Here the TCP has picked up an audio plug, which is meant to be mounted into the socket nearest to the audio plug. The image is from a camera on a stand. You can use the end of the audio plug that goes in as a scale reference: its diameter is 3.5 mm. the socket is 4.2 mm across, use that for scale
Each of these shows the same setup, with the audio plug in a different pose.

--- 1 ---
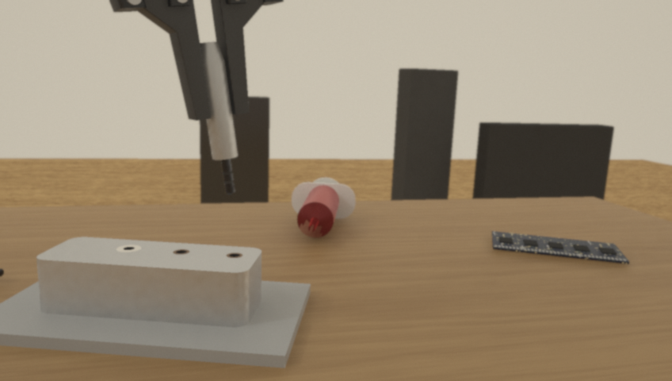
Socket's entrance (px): [234, 255]
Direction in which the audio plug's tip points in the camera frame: [0.09, 0.96, 0.26]
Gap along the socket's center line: 24.9 mm

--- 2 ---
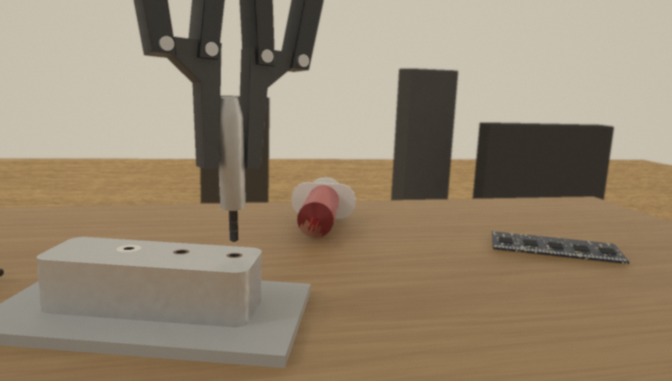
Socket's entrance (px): [234, 255]
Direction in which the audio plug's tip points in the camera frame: [-0.03, 0.95, 0.31]
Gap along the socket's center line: 5.9 mm

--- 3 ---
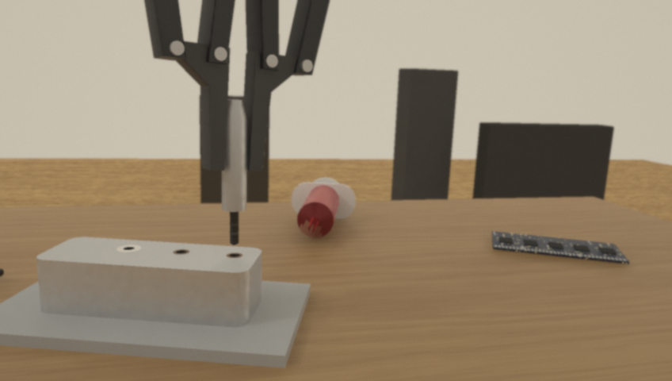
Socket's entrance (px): [234, 255]
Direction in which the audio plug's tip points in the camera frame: [-0.04, 0.98, 0.20]
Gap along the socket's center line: 4.5 mm

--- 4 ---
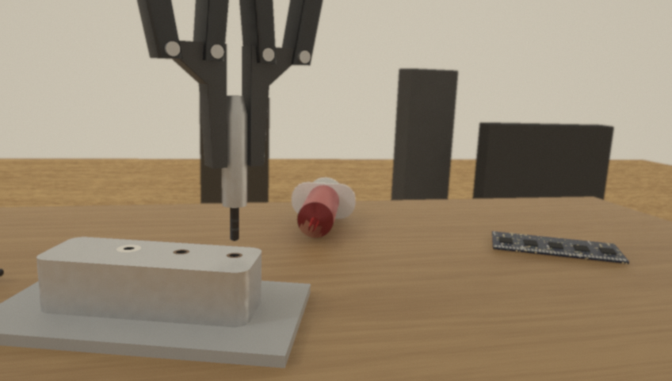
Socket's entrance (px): [234, 255]
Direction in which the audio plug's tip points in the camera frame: [-0.04, 0.98, 0.20]
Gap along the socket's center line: 6.1 mm

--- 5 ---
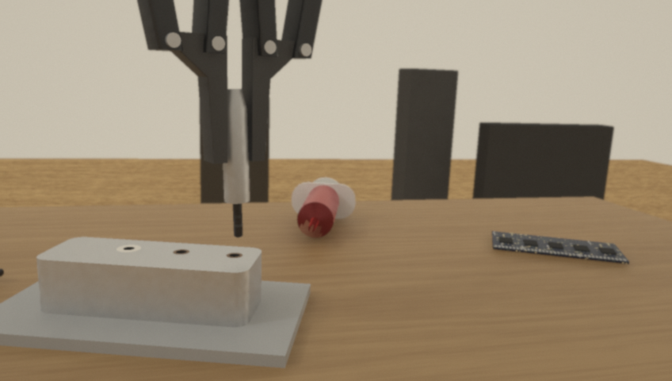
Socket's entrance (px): [234, 255]
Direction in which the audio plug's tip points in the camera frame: [-0.01, 0.97, 0.22]
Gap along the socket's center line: 8.6 mm

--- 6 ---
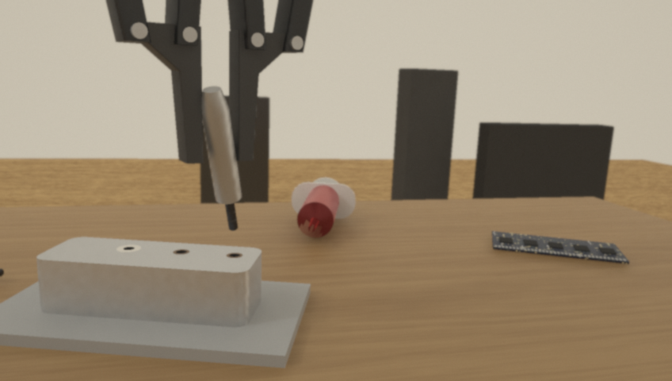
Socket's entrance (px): [234, 255]
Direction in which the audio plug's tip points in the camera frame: [0.03, 0.86, 0.52]
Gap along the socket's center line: 11.9 mm

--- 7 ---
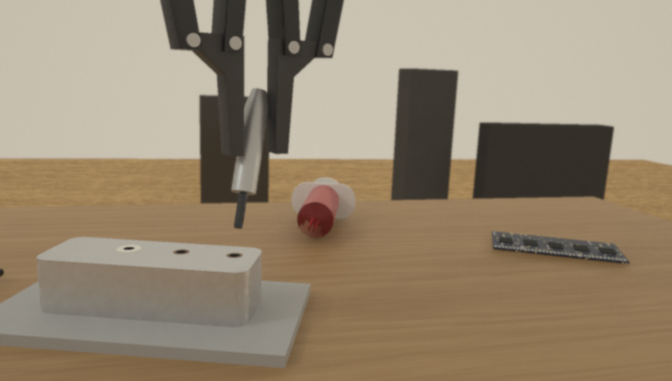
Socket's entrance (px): [234, 255]
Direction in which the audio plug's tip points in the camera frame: [-0.12, 0.98, -0.18]
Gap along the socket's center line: 11.8 mm

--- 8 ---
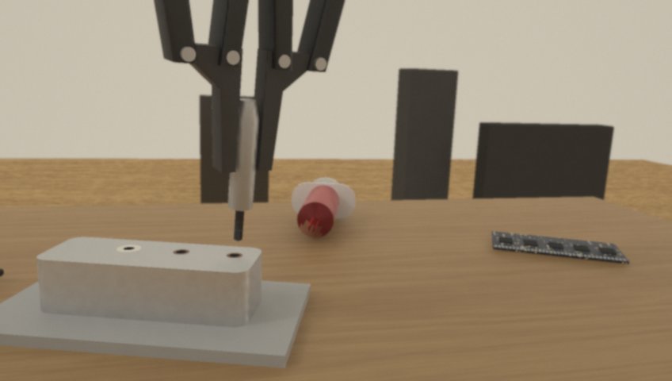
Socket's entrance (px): [234, 255]
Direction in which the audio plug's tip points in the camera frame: [-0.12, 0.94, 0.32]
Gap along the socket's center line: 5.5 mm
